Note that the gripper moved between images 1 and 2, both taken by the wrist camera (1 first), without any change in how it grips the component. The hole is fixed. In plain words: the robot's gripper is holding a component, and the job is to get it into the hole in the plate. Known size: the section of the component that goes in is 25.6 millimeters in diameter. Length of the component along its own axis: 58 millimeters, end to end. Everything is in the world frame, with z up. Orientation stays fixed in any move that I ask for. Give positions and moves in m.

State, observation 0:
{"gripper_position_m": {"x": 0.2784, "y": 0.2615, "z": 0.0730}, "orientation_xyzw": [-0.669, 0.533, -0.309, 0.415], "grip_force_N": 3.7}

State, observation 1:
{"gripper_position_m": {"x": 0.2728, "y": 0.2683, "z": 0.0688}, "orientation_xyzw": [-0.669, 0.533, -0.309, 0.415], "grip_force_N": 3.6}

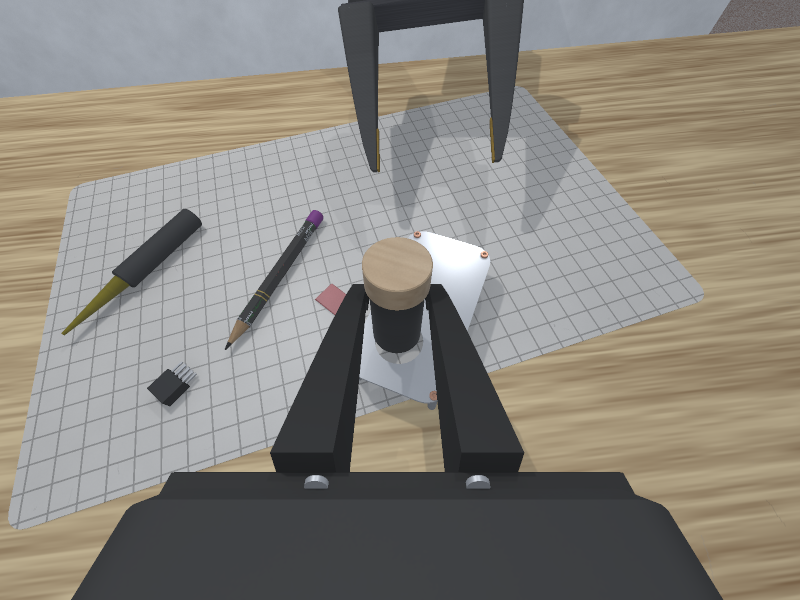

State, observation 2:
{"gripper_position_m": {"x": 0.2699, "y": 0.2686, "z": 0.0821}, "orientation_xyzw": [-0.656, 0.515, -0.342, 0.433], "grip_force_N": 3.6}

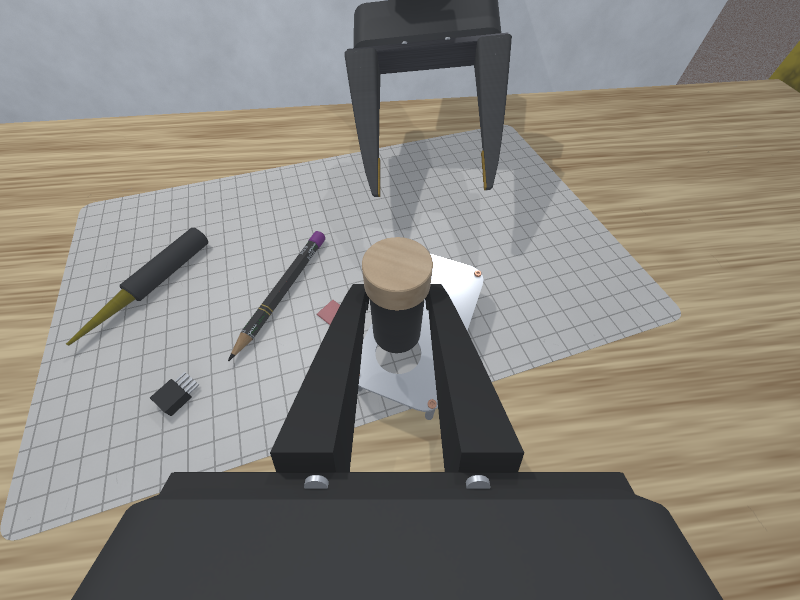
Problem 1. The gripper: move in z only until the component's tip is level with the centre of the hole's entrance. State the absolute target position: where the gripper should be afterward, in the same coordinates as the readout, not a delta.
{"x": 0.2699, "y": 0.2686, "z": 0.0561}
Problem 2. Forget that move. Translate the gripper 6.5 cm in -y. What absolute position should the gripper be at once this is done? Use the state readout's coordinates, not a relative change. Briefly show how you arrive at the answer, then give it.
Now at {"x": 0.2699, "y": 0.2686, "z": 0.0821}
Move by {"x": 0.0000, "y": -0.0650, "z": 0.0000}
x: 0.2699 + 0.0000 = 0.2699
y: 0.2686 - 0.0650 = 0.2036
z: 0.0821 + 0.0000 = 0.0821
=> {"x": 0.2699, "y": 0.2036, "z": 0.0821}
